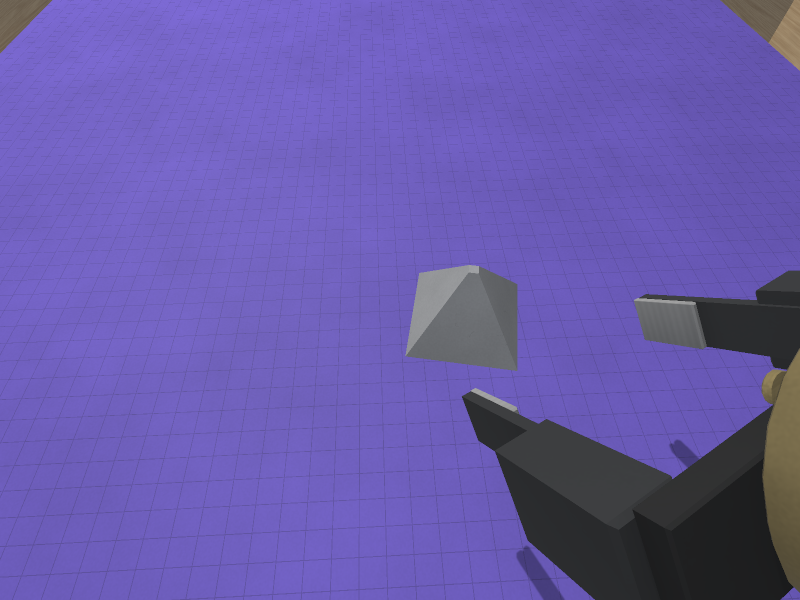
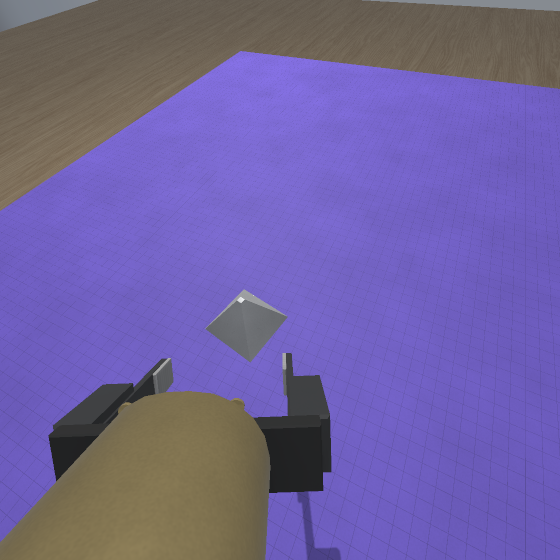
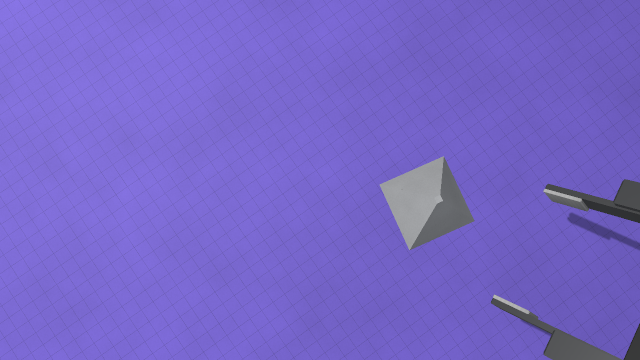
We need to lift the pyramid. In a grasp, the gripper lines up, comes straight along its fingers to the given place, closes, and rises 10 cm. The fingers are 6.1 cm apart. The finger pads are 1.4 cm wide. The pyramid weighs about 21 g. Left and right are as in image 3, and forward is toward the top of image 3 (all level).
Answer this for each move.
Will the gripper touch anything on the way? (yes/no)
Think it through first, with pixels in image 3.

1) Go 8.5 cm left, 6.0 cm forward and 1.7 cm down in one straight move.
Path of the gripper's tip: (523, 246) to (362, 142)
Height above the table: 4.1 cm to 2.5 cm
Nothing is in the way.
Answer: no
